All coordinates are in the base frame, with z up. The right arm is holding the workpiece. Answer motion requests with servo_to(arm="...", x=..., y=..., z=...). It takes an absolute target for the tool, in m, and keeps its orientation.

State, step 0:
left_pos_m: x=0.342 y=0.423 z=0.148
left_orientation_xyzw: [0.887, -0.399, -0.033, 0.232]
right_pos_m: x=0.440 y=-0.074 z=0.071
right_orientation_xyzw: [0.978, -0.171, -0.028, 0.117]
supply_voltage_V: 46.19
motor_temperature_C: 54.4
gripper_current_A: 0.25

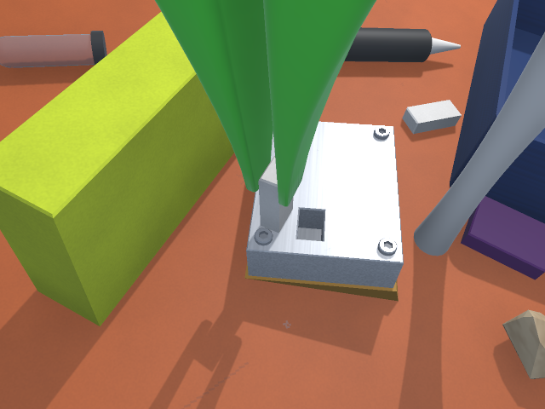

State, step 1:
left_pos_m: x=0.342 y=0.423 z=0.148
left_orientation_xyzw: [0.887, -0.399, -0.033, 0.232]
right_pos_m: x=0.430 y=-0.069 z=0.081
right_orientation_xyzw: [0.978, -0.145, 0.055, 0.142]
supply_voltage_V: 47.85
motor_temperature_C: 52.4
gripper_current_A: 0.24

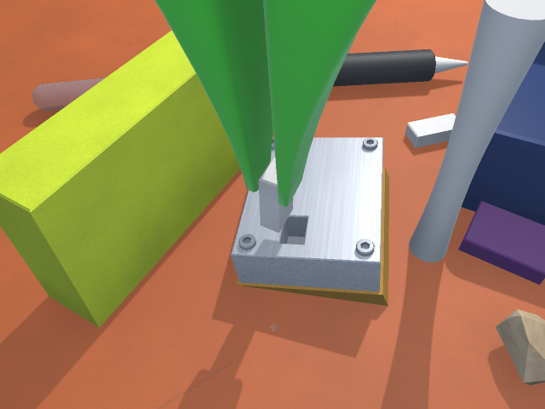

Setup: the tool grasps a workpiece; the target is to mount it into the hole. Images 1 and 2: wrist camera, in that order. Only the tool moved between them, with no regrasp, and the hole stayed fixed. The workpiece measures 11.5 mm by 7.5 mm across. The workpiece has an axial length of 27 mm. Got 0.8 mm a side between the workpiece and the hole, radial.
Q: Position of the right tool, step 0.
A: x=0.440 y=-0.074 z=0.071

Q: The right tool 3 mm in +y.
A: servo_to(arm="right", x=0.430, y=-0.066, z=0.081)

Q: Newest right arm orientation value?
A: [0.978, -0.145, 0.055, 0.142]
